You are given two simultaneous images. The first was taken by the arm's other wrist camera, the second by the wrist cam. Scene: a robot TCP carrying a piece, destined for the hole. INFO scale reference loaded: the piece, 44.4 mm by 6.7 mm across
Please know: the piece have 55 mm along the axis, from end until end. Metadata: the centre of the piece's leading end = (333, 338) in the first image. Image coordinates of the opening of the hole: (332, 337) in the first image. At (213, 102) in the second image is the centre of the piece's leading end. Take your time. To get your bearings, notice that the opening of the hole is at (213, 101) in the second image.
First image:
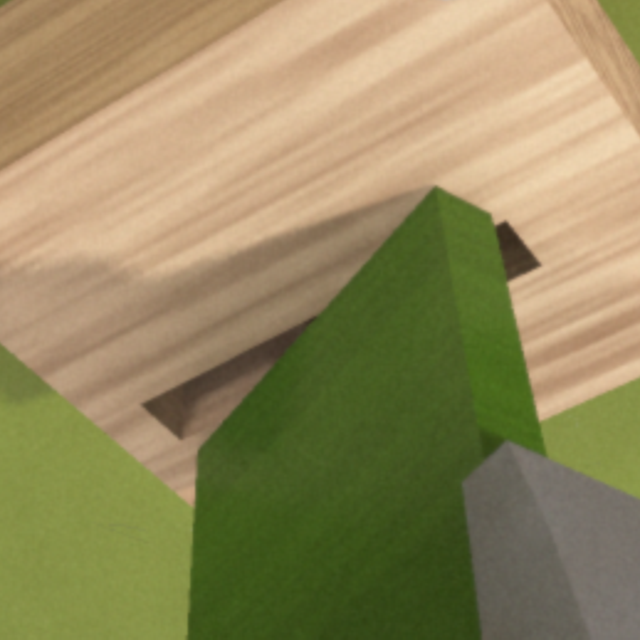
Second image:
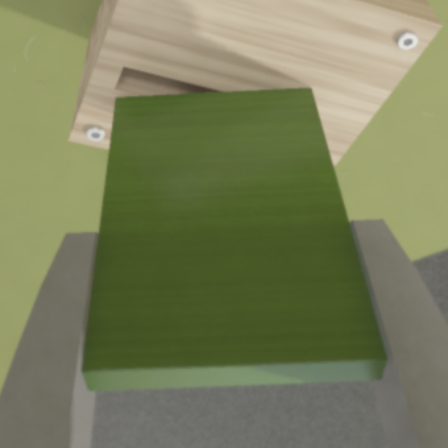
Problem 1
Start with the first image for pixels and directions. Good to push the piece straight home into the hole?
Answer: Not yet. Turn the piece 23° clockwise, as seen from its tail end. Then push it straight in.
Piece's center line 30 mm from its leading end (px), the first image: (350, 607)
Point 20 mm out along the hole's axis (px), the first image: (343, 503)
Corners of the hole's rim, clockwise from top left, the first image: (139, 404), (506, 220), (542, 265), (180, 440)
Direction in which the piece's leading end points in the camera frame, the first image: [-0.01, -0.55, 0.84]
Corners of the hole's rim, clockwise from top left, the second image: (123, 66), (308, 112), (294, 132), (114, 89)
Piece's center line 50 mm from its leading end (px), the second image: (231, 340)
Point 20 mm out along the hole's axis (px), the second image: (218, 175)
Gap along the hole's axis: 0 mm
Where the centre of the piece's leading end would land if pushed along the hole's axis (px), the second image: (213, 101)
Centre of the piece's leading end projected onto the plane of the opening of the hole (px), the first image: (333, 337)

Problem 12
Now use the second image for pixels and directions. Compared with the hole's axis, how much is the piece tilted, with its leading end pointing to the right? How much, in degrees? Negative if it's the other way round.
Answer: 0

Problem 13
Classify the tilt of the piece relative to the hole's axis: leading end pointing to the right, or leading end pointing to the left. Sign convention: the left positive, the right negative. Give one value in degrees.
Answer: 0
